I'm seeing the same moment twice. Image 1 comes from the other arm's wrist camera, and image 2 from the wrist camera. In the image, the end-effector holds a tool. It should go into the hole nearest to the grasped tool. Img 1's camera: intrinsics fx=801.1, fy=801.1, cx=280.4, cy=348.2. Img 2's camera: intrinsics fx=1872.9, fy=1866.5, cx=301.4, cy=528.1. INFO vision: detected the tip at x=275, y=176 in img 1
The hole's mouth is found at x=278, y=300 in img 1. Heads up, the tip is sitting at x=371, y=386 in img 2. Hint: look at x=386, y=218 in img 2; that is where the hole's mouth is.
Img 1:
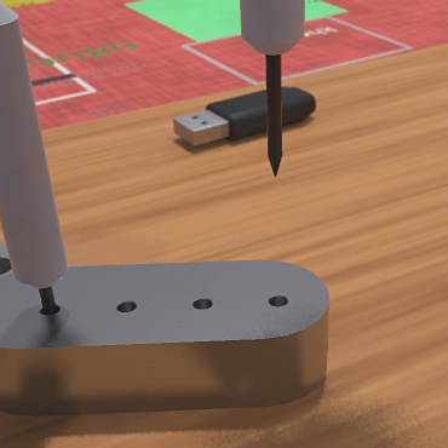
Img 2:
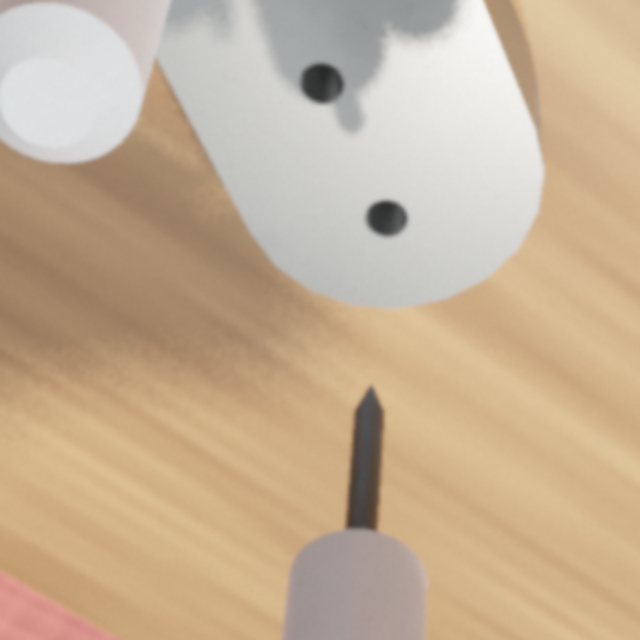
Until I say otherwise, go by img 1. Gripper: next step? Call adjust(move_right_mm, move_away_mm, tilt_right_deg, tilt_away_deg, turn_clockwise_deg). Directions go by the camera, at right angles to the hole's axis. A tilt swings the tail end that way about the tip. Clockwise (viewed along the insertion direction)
adjust(0.1, 0.3, 0, 0, 0)
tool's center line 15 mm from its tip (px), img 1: x=273, y=81
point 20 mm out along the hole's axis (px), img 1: x=276, y=197
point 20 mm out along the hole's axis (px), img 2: x=377, y=356
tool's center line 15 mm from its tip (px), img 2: x=362, y=516
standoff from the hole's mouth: 24 mm
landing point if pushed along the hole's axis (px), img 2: x=382, y=218
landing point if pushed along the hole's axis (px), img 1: x=277, y=301
